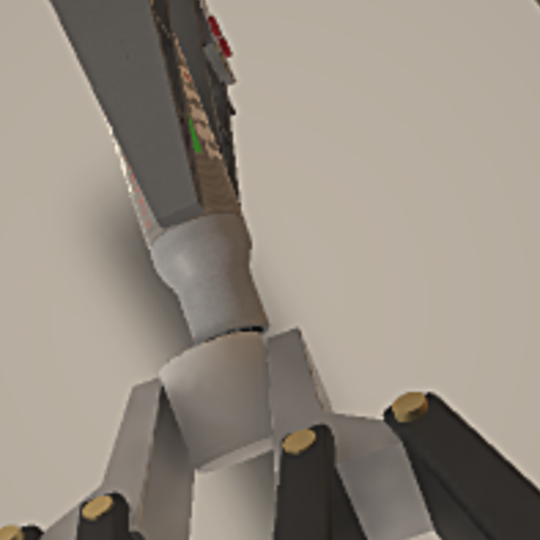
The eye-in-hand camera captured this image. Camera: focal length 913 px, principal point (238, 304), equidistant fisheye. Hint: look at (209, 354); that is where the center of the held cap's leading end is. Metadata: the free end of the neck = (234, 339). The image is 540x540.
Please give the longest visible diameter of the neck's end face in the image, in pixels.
77 px
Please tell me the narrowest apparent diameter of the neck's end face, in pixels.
18 px
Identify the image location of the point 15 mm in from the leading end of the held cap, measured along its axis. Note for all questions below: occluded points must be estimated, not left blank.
(241, 433)
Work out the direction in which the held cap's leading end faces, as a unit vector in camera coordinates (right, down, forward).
[-0.36, -0.89, 0.27]
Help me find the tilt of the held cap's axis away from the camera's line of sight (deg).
77 degrees
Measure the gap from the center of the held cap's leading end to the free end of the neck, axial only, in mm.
1.1 mm
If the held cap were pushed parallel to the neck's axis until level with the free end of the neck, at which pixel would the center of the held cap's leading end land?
(207, 348)
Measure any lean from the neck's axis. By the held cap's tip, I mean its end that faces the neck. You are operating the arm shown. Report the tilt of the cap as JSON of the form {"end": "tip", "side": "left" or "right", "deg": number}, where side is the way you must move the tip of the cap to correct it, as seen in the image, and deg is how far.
{"end": "tip", "side": "right", "deg": 2}
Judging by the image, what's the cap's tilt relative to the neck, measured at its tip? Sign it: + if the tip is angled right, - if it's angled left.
-2°
